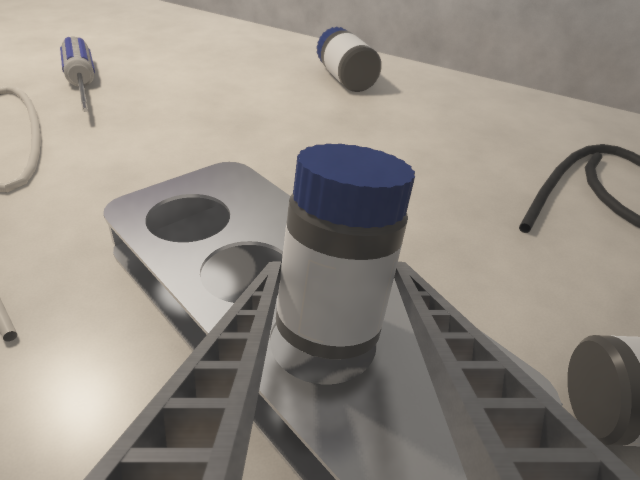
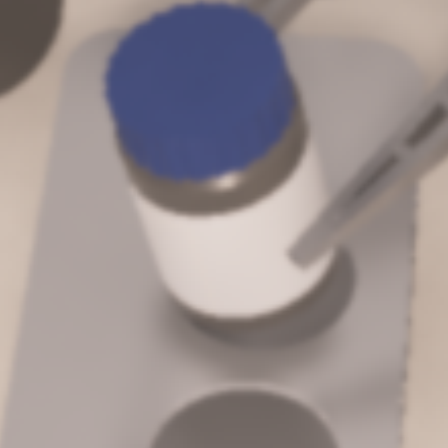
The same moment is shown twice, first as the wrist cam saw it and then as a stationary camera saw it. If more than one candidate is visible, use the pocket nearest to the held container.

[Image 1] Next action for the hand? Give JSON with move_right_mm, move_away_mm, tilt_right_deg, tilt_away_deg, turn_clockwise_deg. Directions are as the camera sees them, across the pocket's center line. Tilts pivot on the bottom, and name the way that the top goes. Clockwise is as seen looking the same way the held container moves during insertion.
{"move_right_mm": -1.0, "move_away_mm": -1.7, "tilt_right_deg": -4, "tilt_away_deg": -10, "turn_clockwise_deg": 0}

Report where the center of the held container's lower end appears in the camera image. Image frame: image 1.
(327, 327)

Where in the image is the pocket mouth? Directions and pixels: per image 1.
(323, 339)

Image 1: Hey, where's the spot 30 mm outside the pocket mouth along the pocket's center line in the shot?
(329, 276)

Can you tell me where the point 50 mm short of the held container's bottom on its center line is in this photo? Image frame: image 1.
(350, 195)

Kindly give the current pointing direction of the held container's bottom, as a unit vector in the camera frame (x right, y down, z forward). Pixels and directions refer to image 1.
[-0.13, 0.87, 0.48]

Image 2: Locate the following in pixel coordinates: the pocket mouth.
(263, 278)

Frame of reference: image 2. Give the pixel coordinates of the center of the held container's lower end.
(253, 264)

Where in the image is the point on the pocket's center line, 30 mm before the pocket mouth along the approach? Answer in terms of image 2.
(261, 176)

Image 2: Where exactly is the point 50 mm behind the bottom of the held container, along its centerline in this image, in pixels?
(203, 105)

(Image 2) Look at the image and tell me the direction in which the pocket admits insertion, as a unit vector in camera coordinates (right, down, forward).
[0.02, 0.67, 0.74]

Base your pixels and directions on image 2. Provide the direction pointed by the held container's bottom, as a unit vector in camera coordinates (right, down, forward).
[0.19, 0.62, 0.76]

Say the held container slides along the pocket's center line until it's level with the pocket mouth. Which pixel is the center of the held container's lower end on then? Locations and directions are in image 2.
(254, 279)

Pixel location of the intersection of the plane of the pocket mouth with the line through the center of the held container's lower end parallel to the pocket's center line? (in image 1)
(326, 336)
